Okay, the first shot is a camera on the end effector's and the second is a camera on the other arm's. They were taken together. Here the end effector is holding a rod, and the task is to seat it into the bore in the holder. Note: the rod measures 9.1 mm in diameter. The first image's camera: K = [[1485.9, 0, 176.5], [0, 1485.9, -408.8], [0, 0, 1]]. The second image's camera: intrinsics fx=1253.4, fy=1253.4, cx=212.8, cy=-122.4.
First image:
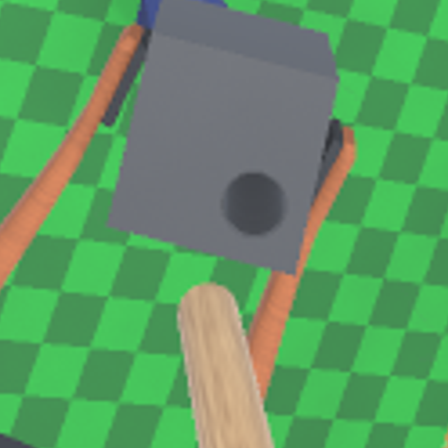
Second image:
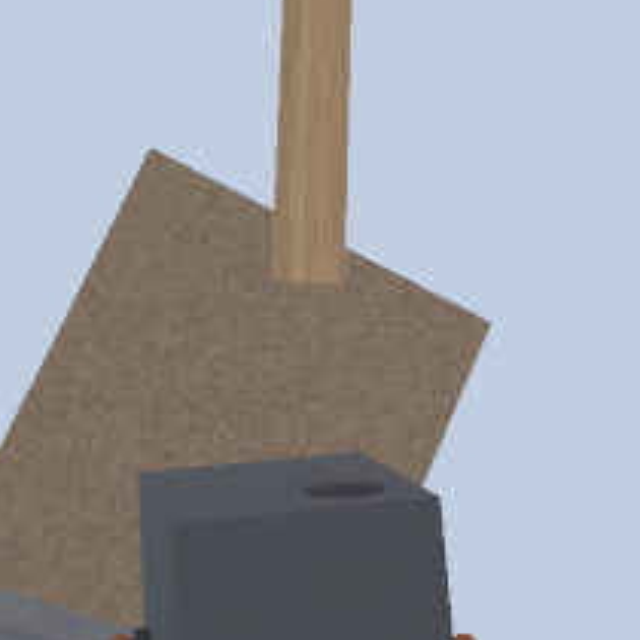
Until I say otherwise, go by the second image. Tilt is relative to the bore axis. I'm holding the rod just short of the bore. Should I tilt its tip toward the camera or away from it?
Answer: Away from the camera.
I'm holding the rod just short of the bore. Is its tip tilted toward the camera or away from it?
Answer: Toward the camera.
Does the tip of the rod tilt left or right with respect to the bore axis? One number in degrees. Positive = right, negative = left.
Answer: -6.2
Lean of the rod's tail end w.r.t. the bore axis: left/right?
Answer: right
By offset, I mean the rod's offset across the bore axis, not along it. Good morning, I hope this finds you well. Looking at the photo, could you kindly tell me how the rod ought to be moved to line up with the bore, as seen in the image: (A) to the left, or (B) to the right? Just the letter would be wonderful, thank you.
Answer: B
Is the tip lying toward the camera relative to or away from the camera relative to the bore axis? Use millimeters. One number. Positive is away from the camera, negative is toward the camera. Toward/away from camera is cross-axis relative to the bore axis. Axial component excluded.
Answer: -10.3
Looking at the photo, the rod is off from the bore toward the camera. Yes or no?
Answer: Yes
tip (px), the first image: (207, 314)
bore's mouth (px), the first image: (254, 205)
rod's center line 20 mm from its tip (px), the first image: (220, 375)
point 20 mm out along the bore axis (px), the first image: (254, 248)
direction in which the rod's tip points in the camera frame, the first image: [-0.07, 0.06, 1.00]
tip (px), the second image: (307, 282)
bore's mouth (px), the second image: (344, 488)
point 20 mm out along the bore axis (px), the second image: (331, 320)
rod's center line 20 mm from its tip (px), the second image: (313, 118)
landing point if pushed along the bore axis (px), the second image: (323, 507)
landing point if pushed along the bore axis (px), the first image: (211, 252)
